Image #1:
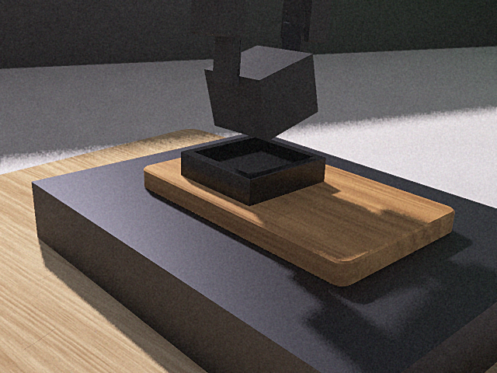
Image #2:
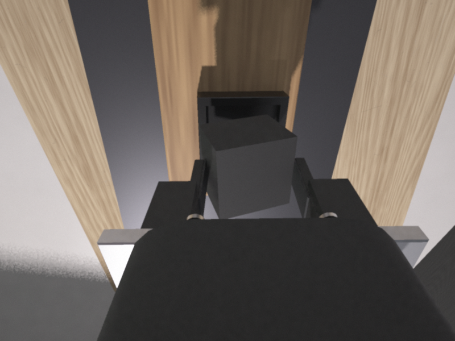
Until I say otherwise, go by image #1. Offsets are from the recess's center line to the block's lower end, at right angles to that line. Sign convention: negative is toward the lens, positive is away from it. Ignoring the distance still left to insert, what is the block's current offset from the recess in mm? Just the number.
4
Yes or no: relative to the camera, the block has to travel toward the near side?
Yes
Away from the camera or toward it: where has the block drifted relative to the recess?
Away from it
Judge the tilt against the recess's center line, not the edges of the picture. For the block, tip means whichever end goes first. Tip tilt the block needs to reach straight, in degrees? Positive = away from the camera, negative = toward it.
-9°
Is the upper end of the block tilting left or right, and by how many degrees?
Left, 10 degrees
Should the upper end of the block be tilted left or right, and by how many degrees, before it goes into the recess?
Right, 10 degrees
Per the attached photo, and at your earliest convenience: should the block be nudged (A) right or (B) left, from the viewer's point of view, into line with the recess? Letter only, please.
B
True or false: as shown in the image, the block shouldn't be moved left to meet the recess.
False
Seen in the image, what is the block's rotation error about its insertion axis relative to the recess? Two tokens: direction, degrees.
anticlockwise 2
